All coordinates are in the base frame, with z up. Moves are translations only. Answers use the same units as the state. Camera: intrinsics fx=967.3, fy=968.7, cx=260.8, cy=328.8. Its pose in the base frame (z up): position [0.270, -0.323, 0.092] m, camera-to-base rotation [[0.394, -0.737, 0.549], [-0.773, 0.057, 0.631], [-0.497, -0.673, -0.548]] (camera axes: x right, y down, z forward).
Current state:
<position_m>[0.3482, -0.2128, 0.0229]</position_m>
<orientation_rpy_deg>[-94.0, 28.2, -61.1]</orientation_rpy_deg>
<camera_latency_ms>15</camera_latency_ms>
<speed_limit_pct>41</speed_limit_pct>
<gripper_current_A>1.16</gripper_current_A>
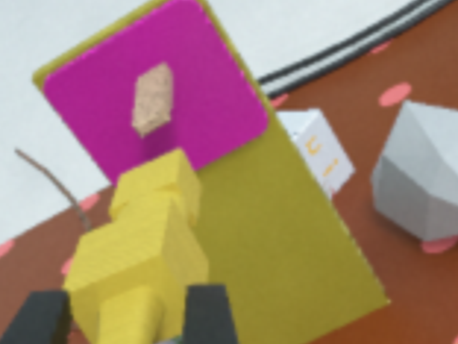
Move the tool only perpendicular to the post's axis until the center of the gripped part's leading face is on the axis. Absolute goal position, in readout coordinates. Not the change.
[0.3464, -0.2099, 0.0230]
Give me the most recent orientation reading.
[-94.0, 28.2, -61.1]
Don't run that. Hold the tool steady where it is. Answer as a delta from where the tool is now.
[0.0000, 0.0000, 0.0000]
